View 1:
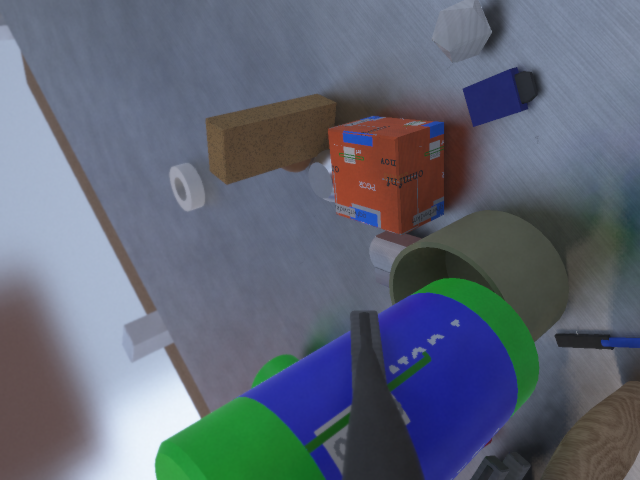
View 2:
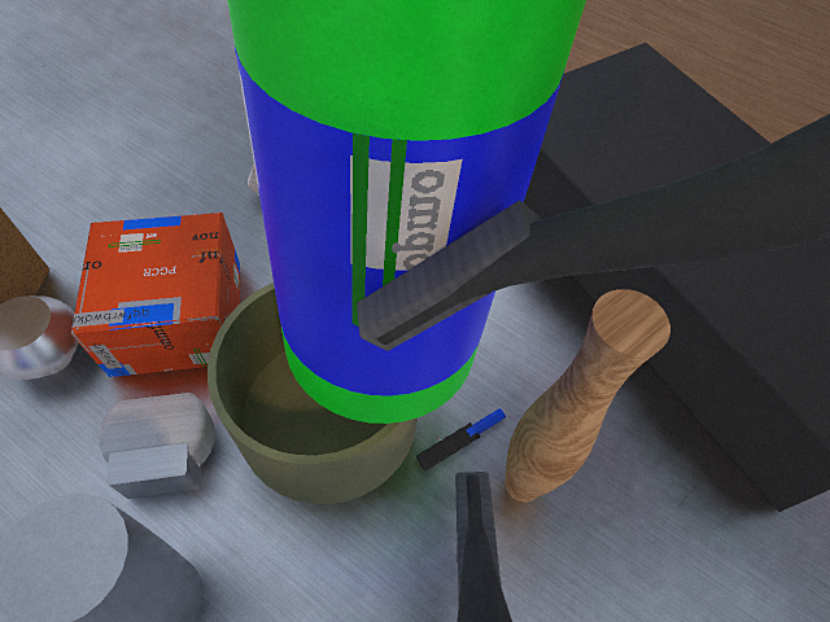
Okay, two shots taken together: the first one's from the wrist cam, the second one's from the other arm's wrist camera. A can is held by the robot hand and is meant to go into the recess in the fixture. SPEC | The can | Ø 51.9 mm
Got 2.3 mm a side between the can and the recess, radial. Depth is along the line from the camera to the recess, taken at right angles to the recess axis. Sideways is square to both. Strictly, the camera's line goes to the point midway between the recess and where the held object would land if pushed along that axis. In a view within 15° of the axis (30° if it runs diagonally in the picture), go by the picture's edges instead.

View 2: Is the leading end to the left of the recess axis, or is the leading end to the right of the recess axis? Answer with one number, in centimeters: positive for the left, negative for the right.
-1.84
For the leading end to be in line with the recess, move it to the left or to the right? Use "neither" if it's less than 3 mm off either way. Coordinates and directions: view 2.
left
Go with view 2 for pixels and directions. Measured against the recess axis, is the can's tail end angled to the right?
yes
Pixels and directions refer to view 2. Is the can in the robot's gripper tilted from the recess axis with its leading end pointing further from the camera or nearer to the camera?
nearer
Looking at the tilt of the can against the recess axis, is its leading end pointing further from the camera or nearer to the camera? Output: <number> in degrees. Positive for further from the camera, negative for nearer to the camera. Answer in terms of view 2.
-4
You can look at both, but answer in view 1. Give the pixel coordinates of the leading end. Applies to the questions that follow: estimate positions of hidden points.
(471, 342)
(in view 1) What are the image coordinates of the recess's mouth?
(444, 311)
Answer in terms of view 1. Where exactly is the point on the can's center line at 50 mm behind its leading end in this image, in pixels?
(382, 412)
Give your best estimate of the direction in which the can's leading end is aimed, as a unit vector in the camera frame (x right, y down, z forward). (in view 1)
[0.74, -0.29, 0.61]
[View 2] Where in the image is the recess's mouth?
(316, 359)
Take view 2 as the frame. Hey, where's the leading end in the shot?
(381, 340)
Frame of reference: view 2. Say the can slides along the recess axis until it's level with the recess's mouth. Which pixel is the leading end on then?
(381, 355)
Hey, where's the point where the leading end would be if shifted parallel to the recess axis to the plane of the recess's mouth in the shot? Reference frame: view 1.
(484, 331)
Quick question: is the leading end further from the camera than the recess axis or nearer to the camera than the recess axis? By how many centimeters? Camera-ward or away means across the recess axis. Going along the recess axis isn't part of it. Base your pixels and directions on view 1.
nearer, 1.10 cm
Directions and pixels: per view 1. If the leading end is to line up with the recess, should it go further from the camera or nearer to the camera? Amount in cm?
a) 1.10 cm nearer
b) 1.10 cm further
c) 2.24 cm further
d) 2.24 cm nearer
b
